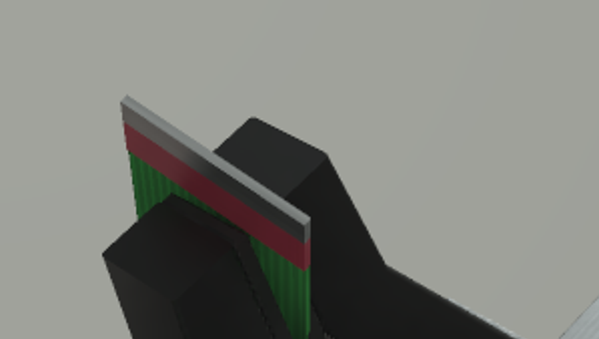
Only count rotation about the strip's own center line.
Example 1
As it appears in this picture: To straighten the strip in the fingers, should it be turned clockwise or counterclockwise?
Clockwise
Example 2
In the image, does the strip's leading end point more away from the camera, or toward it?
Toward
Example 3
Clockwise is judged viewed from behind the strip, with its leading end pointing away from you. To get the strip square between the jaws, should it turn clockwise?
No
